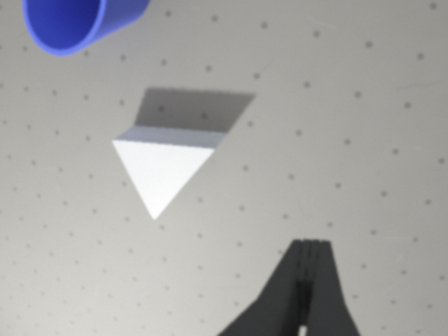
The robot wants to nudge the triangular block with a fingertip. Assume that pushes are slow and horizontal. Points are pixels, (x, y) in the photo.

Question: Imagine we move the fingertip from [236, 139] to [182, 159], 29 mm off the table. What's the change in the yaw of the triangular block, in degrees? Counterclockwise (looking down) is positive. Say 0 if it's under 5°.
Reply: 0
